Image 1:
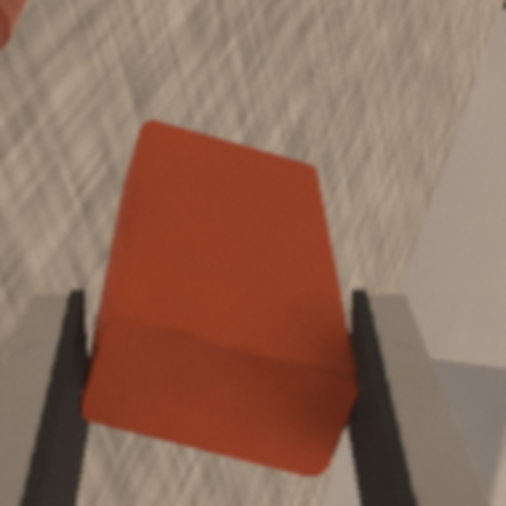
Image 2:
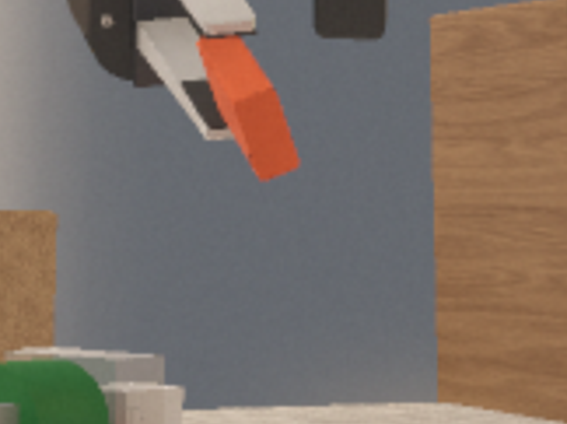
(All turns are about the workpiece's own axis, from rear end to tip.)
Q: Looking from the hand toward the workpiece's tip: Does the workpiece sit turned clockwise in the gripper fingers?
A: yes
